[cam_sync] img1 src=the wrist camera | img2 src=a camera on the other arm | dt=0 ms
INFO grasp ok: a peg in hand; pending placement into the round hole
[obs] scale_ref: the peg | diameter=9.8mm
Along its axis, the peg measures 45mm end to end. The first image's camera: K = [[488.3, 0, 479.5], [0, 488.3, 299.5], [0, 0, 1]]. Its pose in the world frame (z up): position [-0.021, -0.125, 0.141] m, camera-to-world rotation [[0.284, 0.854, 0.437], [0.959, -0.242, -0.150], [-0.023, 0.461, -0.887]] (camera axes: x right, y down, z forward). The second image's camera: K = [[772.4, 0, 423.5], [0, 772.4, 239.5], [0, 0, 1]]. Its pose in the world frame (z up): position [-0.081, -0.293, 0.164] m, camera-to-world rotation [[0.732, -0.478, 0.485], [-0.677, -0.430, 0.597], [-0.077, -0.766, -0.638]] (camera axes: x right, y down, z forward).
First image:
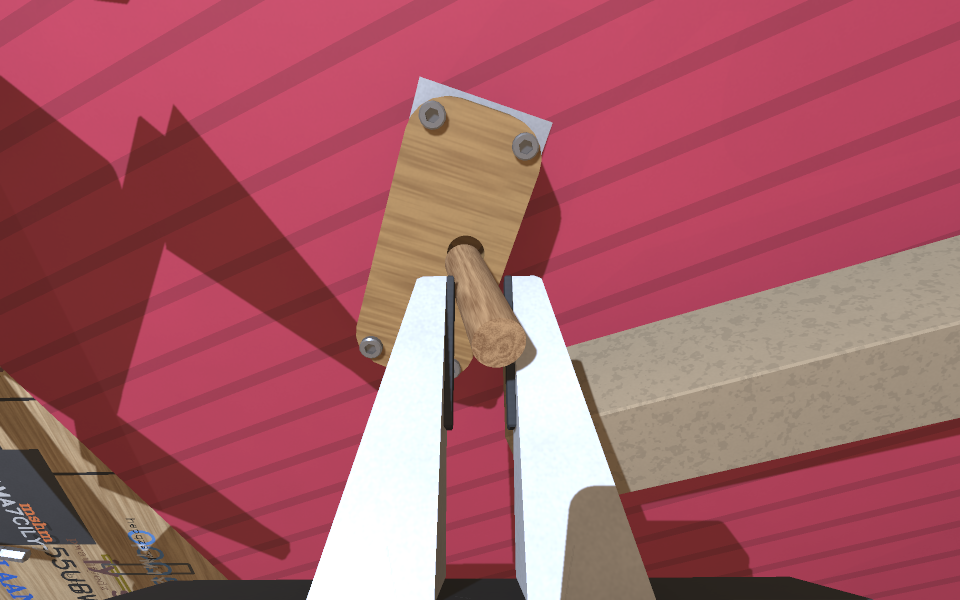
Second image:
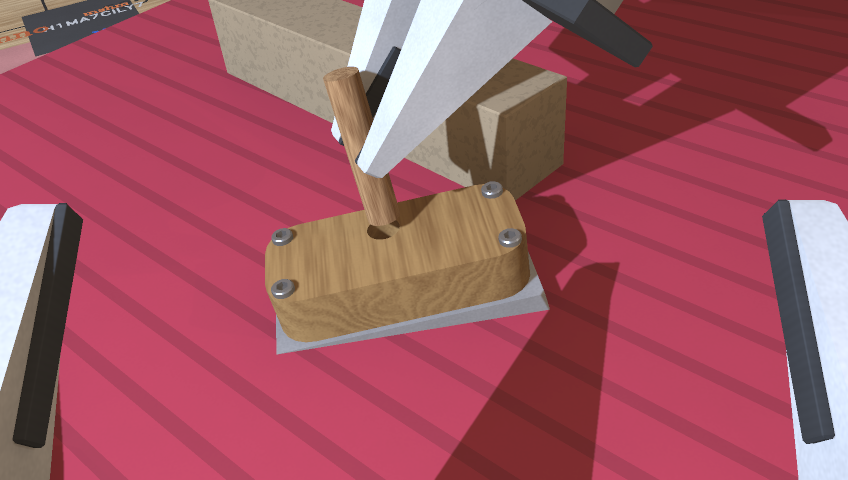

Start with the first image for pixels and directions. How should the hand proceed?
Swing the peg's tail end 10 degrees to the left, pivoting on its tip. Shift the peg 1.0 mm nearer to the camera. Then guide it straight in.
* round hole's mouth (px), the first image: [465, 253]
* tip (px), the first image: [463, 262]
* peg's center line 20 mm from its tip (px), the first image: [476, 290]
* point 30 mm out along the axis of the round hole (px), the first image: [462, 296]
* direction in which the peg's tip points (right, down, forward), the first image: [-0.17, -0.38, 0.91]
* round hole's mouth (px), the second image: [383, 228]
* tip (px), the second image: [384, 216]
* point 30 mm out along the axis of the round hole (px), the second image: [362, 145]
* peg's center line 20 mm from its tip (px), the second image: [366, 157]
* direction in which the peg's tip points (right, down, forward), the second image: [0.23, 0.83, 0.51]
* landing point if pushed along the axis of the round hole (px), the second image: [387, 228]
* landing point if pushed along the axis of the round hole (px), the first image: [464, 257]
